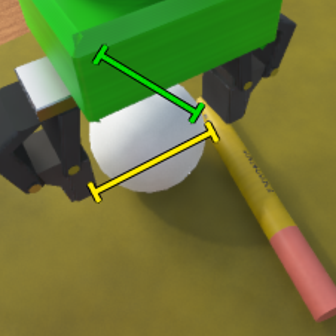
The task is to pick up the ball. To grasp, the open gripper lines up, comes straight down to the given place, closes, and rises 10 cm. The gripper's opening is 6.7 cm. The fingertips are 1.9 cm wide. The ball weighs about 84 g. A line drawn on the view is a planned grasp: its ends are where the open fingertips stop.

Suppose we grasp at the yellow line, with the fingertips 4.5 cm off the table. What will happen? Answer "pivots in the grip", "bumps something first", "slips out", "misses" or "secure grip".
slips out
